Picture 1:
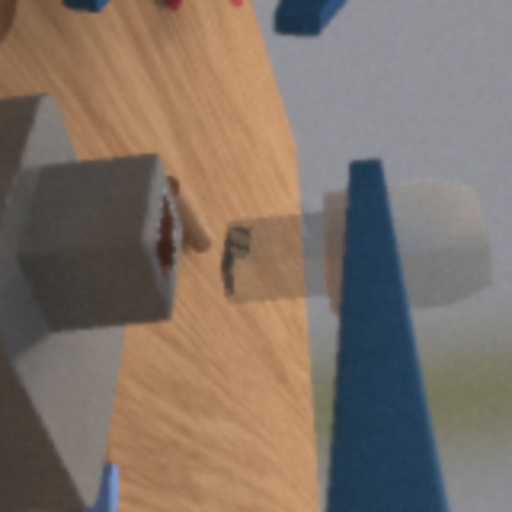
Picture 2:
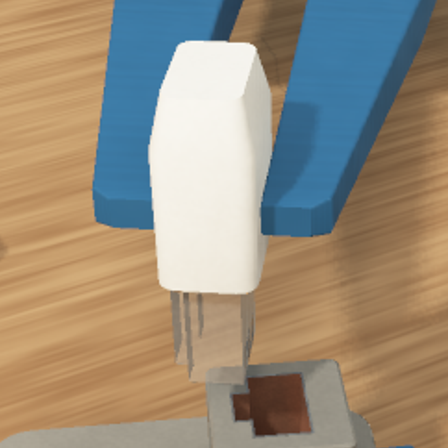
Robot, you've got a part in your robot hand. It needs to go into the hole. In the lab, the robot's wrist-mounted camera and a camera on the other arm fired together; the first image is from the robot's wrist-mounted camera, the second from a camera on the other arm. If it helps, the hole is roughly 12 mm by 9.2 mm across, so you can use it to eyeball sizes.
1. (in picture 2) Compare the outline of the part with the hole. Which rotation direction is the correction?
Counterclockwise
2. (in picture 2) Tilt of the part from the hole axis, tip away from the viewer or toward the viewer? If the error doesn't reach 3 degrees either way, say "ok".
ok
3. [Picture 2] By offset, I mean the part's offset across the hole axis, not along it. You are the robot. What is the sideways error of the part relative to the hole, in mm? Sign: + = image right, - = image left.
-6.7 mm
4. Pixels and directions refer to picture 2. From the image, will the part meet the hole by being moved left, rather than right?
No
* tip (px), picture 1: (227, 262)
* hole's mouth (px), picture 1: (165, 235)
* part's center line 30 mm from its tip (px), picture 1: (428, 241)
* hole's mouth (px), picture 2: (278, 404)
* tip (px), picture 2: (223, 355)
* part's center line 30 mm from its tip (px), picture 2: (212, 137)
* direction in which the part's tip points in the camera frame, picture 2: [0.00, 0.80, 0.60]
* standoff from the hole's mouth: 0.80 cm
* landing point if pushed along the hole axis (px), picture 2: (225, 406)
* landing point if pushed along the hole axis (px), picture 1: (174, 267)
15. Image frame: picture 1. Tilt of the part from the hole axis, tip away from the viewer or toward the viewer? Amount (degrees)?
0.0 degrees
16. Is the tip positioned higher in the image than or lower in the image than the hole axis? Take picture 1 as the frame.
lower
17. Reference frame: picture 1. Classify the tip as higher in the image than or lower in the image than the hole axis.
lower
